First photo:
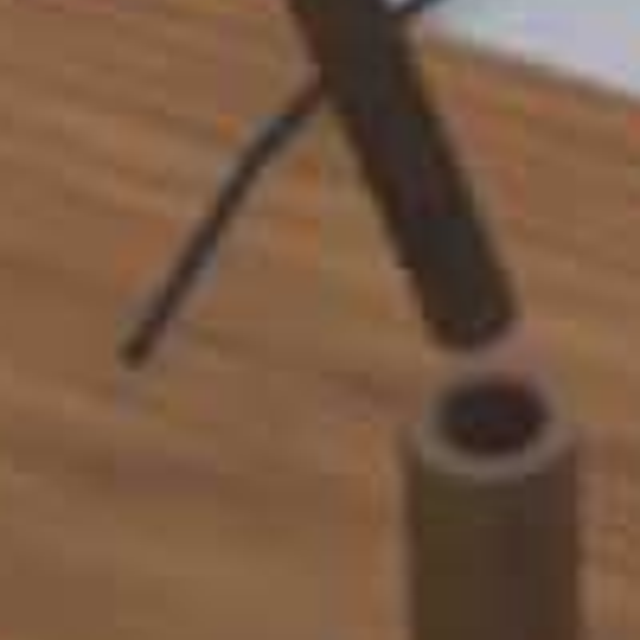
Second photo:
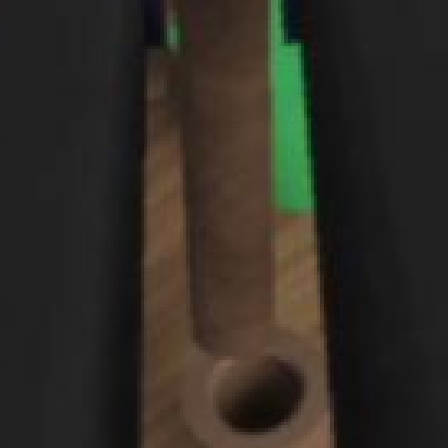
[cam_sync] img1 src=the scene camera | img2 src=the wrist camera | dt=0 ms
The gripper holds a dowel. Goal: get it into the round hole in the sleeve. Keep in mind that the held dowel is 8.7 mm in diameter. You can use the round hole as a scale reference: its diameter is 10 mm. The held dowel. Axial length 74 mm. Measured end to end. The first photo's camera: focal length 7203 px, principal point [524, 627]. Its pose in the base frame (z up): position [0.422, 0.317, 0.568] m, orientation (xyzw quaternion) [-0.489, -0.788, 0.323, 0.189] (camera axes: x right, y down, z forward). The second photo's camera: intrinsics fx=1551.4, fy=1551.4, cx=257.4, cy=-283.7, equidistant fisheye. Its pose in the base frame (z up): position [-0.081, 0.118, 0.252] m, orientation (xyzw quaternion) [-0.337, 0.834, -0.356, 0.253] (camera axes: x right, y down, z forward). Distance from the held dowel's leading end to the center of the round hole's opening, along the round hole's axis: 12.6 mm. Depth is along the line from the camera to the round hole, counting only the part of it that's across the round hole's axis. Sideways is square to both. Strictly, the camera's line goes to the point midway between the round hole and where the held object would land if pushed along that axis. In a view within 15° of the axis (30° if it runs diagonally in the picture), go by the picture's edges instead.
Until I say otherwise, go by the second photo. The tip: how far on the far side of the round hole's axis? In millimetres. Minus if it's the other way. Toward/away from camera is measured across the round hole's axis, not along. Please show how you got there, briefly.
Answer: The second photo: tip at [232, 329], round hole at [255, 389]
The first photo: tip at [476, 321], round hole at [490, 415]
Let g be the gap along the axis, d the offset away from the second photo's camera, and s the offset to the right in the second photo
s ≈ 0.3 mm
In the second photo it looks 6.9 mm out along the axis: 0.47 g + 0.88 d = 6.9
In the first photo it looks 8.7 mm out along the axis: 0.72 g - 0.46 d + 0.53 s = 8.7
Solving: g = 12.6 mm, d = 1.1 mm
Answer: 1.1

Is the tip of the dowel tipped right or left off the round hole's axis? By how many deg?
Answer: left, 14°

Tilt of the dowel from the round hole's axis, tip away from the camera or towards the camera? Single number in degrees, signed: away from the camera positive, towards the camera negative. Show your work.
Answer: Tip at [232, 329]
30 mm back along its center line: [225, 112]
If it were straight, that would be at [167, 174]
The difference has a component of 45.6 px away from the camera
At about 8.64 px/mm, that's 45.6 / 8.64 = 5.3 mm
Its upper end leans asin(5.3 / 30) = 10° that way, so its tip points towards the camera
Answer: -10
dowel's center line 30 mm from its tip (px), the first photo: [371, 77]
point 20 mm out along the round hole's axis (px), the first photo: [485, 259]
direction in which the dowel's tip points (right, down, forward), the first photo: [0.31, 0.70, 0.64]
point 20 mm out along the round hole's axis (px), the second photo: [219, 305]
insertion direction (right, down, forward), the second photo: [0.18, 0.76, 0.62]
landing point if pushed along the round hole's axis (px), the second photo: [255, 381]
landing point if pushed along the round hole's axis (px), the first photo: [479, 419]

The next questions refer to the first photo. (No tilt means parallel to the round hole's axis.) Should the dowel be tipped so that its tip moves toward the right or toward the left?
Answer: Its tip should move toward the left.
